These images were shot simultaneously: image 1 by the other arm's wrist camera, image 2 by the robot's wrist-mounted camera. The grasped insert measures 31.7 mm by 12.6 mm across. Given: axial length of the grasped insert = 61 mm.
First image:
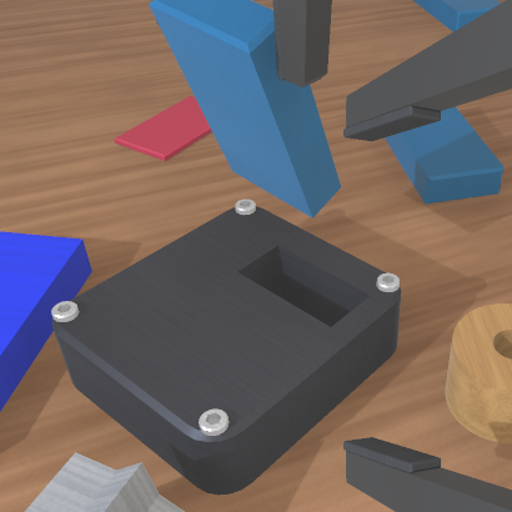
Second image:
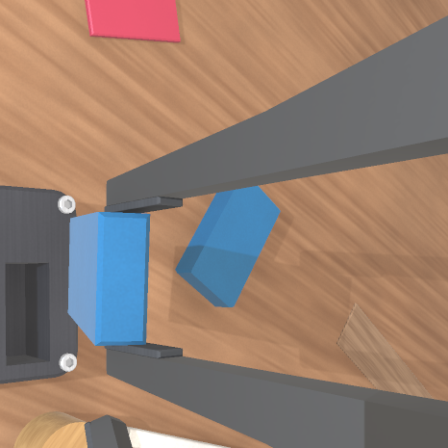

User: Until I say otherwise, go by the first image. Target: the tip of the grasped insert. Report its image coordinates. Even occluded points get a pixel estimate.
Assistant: (286, 181)
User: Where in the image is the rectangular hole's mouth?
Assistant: (303, 283)
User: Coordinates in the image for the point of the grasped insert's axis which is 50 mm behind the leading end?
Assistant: (231, 45)
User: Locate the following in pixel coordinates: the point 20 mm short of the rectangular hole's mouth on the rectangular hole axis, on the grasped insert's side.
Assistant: (300, 226)
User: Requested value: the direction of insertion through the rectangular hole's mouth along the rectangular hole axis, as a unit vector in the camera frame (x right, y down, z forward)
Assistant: [-0.03, 0.76, 0.65]
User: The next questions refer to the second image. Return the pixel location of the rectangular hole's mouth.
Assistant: (28, 313)
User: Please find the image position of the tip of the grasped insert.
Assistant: (87, 266)
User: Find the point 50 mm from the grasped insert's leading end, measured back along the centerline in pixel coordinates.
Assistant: (115, 276)
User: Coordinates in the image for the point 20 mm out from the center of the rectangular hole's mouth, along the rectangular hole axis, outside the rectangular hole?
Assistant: (53, 316)
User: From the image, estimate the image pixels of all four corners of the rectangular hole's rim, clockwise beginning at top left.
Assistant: (5, 262), (49, 262), (50, 361), (6, 365)
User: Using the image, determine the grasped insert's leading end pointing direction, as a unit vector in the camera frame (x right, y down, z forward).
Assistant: [-0.22, -0.07, 0.97]
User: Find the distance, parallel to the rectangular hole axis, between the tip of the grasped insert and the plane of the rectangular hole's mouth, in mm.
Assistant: 21.7 mm
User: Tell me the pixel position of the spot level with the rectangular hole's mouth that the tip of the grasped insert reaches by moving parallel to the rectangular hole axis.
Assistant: (57, 267)
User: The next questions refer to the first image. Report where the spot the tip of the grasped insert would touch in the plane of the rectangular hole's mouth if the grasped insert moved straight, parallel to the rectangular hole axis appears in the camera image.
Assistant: (290, 242)
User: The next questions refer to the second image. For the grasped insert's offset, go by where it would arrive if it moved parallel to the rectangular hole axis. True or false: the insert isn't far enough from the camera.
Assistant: False
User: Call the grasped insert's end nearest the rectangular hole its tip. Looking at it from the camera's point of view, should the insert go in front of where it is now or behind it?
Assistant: front
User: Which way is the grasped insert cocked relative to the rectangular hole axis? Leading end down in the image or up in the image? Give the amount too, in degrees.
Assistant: up, 5.2 degrees
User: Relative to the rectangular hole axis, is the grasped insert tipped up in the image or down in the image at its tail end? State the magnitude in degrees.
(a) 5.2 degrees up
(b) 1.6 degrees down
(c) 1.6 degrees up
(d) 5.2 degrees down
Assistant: d
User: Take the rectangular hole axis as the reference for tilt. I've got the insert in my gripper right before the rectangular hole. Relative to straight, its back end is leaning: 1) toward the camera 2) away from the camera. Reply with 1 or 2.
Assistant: 1
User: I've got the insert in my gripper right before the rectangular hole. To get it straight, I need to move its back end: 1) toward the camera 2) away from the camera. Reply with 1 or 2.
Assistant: 2
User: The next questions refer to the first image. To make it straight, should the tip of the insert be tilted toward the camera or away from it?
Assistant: The tip should be tilted 18.4° toward the camera.
